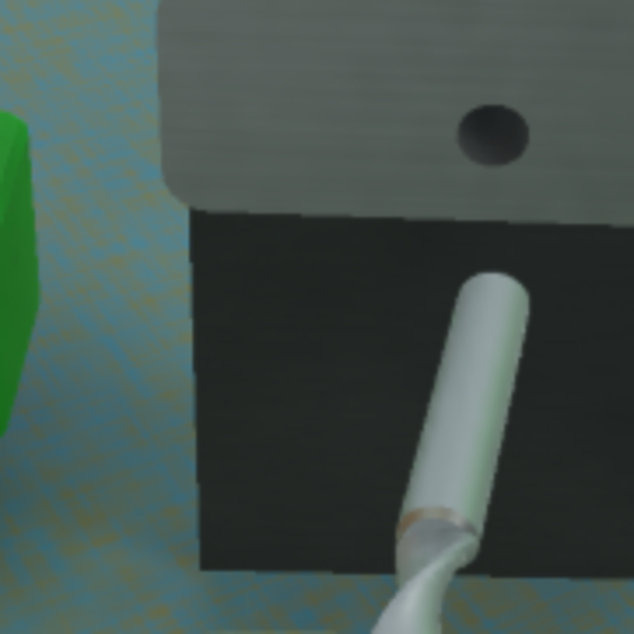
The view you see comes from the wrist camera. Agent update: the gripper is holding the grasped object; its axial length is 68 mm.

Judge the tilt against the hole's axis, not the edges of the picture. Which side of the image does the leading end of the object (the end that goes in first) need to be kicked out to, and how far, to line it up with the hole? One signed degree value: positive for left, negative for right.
7°
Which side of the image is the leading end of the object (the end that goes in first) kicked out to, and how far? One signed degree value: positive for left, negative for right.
-7°
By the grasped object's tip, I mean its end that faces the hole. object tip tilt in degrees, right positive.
7
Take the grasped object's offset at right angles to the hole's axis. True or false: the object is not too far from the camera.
True
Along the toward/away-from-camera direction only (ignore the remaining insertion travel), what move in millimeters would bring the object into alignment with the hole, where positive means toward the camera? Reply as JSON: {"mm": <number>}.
{"mm": -2.7}
